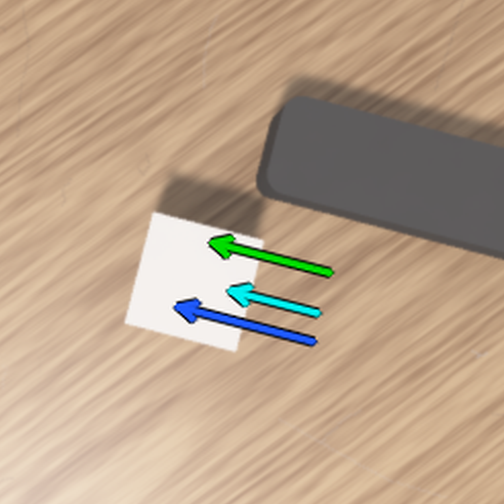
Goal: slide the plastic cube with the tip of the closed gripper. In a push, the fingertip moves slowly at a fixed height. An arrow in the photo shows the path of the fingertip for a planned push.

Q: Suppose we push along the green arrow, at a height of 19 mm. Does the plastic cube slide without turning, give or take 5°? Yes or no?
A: No
